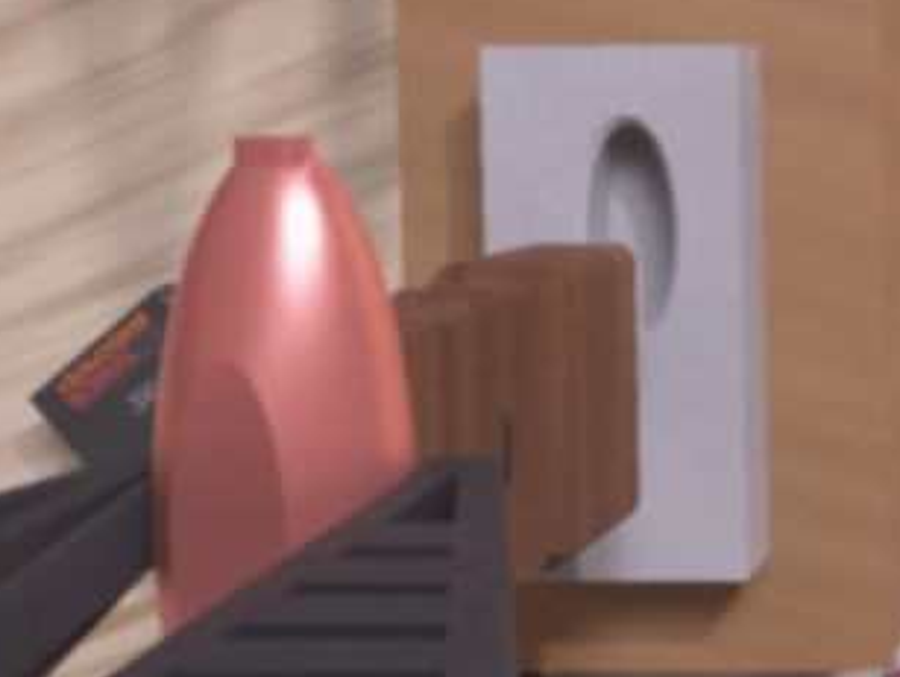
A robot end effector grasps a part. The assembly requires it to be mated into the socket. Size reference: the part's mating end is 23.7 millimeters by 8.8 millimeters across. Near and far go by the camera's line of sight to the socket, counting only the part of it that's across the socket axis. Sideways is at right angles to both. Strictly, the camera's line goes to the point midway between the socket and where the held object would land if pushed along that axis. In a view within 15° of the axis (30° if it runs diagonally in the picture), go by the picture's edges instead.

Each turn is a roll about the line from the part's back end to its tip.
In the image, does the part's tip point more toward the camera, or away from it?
Away
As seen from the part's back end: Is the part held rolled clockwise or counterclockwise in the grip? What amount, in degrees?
0°
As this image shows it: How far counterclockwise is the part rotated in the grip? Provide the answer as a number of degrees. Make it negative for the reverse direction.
0
